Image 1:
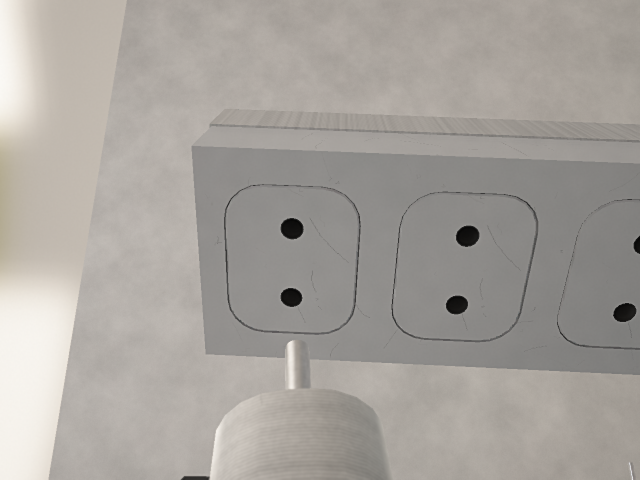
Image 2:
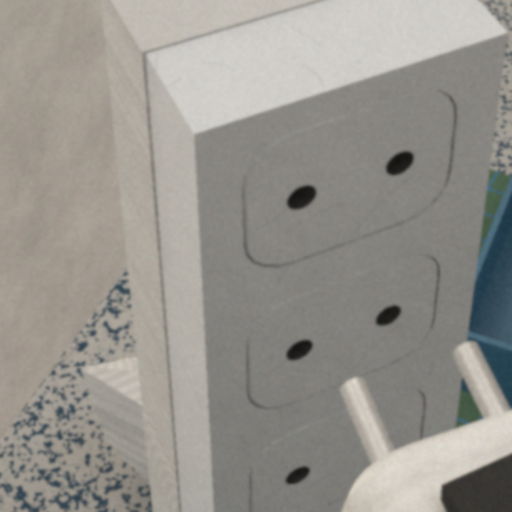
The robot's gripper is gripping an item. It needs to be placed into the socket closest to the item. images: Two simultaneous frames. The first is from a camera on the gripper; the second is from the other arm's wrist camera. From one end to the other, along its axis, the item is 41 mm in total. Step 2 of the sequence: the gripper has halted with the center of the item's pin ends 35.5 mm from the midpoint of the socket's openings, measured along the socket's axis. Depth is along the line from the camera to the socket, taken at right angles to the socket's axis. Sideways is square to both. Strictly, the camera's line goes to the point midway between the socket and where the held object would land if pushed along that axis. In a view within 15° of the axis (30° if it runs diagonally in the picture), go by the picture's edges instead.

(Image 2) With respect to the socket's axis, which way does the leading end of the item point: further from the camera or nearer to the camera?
nearer
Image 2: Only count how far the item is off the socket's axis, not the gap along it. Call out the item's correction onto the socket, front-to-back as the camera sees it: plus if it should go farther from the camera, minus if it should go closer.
-0.8 mm
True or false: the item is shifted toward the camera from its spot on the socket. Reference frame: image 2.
False
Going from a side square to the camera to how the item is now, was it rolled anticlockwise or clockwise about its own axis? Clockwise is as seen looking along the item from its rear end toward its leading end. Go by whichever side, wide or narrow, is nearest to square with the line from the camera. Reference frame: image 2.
clockwise
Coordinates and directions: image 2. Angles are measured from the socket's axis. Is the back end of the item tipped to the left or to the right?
left
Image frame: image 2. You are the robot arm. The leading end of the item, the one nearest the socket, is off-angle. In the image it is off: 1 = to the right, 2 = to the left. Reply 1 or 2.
1
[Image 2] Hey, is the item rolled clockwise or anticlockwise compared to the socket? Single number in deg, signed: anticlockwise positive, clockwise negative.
+2
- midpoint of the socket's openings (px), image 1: (291, 264)
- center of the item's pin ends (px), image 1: (298, 385)
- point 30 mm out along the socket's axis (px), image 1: (278, 332)
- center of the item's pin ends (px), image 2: (408, 365)
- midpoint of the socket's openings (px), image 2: (351, 180)
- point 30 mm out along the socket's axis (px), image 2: (437, 304)
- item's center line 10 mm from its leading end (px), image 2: (433, 419)
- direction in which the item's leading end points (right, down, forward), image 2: [-0.35, -0.69, 0.63]
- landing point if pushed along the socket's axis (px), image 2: (309, 212)
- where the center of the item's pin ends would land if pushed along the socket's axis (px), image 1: (308, 293)
